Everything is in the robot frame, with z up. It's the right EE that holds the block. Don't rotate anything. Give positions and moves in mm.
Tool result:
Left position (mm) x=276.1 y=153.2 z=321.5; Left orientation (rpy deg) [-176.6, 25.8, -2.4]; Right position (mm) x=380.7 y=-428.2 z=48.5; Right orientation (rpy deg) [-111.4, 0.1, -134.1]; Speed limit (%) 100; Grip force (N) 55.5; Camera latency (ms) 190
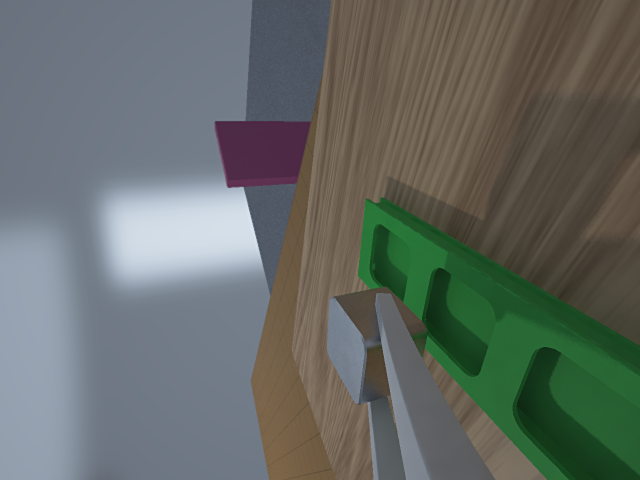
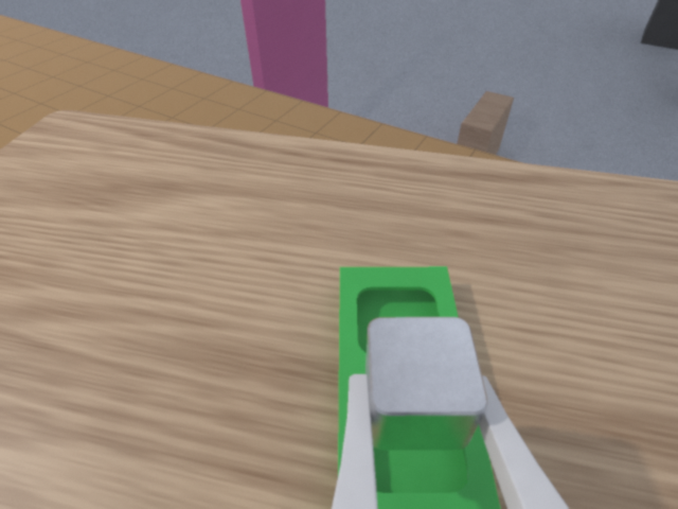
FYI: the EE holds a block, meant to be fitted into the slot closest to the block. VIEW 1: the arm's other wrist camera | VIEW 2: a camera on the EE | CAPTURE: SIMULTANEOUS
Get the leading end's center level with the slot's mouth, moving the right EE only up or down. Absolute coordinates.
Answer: x=380.7 y=-428.2 z=21.9
